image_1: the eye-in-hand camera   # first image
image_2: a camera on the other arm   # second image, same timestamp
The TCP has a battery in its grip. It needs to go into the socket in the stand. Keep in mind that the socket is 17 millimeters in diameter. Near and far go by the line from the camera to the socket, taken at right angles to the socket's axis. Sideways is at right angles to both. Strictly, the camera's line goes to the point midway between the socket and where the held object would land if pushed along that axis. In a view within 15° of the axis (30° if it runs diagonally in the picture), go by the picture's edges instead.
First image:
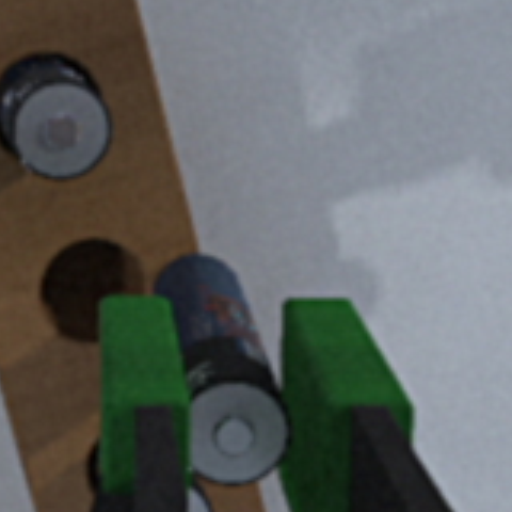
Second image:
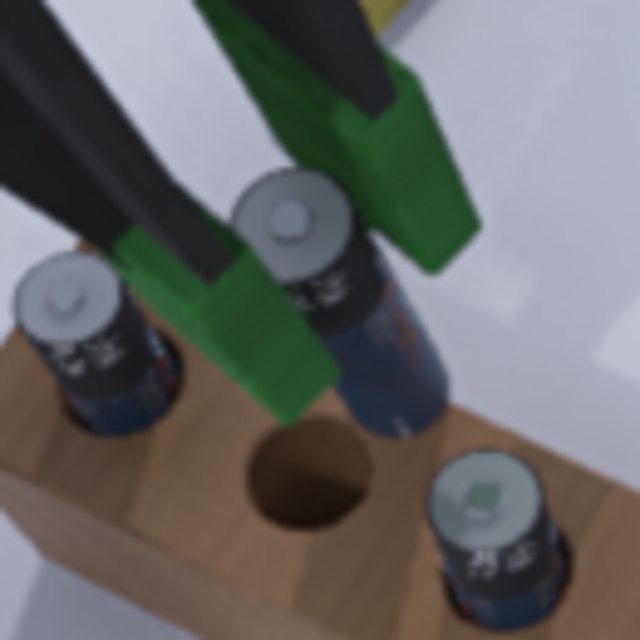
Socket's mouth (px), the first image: (93, 292)
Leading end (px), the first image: (196, 295)
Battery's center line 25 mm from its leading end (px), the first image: (212, 355)
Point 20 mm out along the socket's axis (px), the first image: (114, 331)
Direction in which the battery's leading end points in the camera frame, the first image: [0.03, -0.20, 0.98]
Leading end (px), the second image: (399, 390)
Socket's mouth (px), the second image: (308, 471)
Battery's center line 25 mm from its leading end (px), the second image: (351, 316)
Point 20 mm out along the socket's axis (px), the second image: (272, 400)
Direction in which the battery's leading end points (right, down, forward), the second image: [0.07, 0.25, 0.96]
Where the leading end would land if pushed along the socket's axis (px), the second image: (401, 394)
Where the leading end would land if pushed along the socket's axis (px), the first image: (194, 293)

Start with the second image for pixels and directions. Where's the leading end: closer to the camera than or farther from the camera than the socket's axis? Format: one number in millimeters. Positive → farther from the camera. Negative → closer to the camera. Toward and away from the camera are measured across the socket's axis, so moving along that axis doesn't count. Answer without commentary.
+5.5

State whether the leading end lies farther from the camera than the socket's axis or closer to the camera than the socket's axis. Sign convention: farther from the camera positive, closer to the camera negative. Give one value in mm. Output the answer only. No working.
+5.5

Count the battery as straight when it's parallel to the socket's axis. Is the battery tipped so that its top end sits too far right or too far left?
left

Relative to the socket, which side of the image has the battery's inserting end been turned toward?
Right

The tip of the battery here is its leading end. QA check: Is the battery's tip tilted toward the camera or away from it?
The tip is tilted 6° away from the camera.

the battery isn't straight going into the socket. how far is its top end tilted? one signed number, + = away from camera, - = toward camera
-6°

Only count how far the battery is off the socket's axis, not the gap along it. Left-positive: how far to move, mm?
15.2 mm
